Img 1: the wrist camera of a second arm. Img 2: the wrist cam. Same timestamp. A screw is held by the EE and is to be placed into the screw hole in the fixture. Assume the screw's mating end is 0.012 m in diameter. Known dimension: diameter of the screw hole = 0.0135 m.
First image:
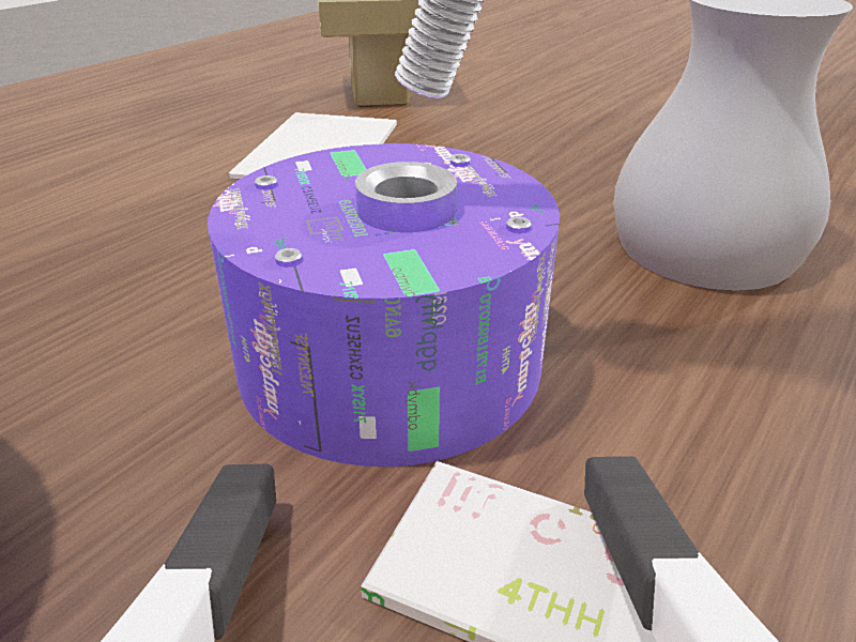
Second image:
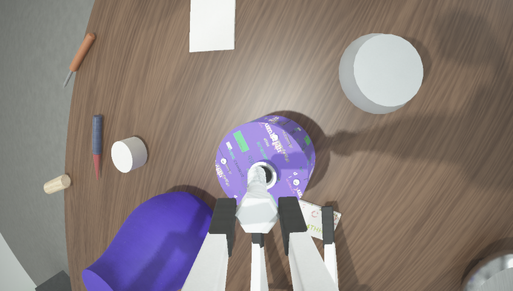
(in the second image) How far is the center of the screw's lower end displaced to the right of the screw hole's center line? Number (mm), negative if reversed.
2
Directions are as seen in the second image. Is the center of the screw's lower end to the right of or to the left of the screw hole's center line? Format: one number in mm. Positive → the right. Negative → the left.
2
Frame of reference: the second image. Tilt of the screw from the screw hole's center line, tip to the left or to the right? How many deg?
Left, 20°
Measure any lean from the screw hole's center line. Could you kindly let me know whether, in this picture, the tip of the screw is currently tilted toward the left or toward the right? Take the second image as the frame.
The tip is tilted toward the left.
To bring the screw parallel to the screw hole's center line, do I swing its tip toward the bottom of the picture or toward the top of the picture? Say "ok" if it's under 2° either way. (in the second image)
ok
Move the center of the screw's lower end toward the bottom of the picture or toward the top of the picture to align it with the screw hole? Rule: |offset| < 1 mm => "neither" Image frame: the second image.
Down
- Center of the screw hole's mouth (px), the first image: [406, 181]
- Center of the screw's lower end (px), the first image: [421, 84]
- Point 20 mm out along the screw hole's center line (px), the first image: [404, 84]
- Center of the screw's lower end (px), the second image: [256, 174]
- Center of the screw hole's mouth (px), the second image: [262, 175]
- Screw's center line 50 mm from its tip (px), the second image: [257, 210]
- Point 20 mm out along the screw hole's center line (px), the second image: [253, 185]
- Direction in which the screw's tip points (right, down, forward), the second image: [-0.01, -0.25, 0.97]
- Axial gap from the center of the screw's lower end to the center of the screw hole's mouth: 18 mm
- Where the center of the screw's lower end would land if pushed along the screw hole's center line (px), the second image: [264, 166]
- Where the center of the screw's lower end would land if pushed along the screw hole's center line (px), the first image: [421, 167]
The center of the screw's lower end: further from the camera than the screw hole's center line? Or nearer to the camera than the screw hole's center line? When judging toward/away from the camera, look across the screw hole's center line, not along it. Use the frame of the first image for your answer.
Further
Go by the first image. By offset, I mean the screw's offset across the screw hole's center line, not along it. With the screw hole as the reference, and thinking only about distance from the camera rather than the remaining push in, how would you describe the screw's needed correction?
Closer to the camera
